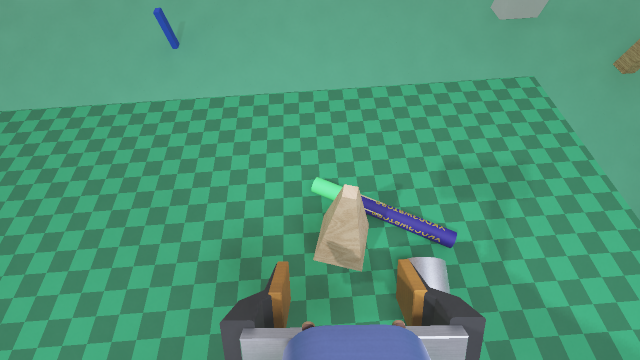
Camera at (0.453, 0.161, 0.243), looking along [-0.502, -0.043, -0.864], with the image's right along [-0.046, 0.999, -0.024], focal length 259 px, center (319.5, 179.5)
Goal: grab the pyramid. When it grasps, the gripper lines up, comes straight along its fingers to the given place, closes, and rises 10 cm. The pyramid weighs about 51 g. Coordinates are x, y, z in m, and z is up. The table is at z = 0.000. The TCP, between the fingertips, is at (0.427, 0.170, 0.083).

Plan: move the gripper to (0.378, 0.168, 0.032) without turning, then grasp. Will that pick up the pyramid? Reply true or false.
true
